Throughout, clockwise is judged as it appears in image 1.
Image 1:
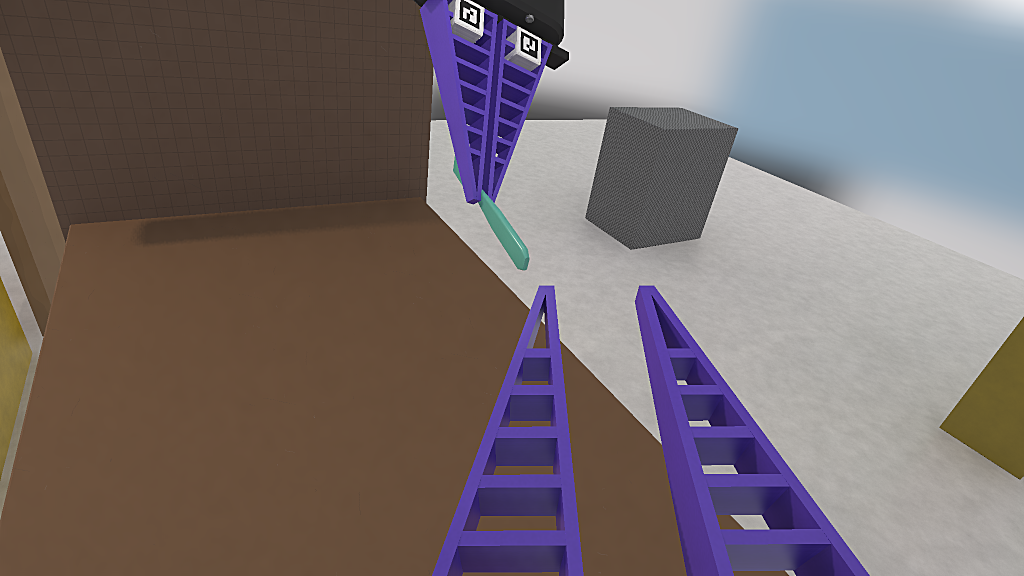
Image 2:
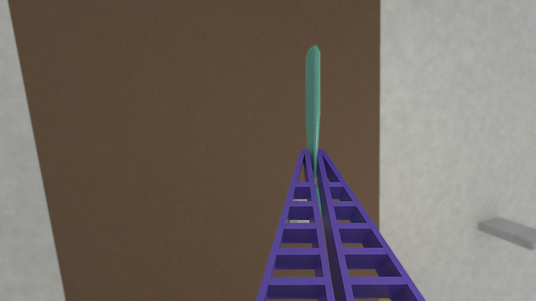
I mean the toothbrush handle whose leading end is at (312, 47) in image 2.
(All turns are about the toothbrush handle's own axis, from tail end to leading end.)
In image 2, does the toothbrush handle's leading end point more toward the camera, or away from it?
Away
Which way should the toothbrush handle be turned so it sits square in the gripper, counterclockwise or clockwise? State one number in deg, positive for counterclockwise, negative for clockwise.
-18
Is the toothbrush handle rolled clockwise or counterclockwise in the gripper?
Counterclockwise
